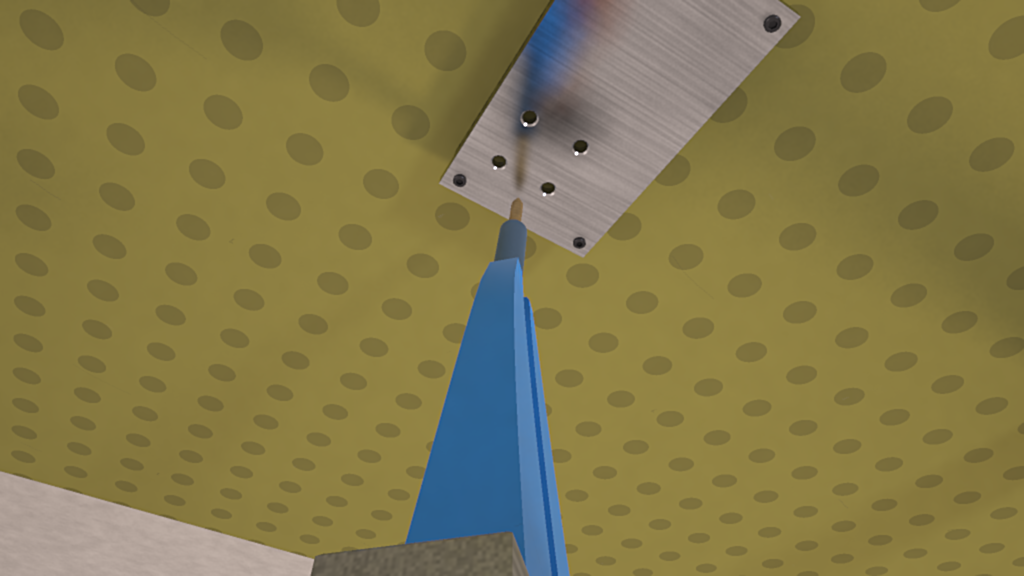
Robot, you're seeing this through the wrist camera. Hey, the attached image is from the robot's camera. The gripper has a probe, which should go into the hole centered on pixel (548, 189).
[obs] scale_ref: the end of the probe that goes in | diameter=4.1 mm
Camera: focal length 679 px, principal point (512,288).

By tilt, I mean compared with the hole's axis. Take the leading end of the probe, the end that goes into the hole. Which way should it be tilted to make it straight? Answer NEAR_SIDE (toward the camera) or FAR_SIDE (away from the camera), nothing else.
NEAR_SIDE
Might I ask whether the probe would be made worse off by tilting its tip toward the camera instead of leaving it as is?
No
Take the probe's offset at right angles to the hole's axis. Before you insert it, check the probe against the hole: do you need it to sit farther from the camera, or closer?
Closer
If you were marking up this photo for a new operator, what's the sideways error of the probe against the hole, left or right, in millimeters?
Left, 10.2 mm
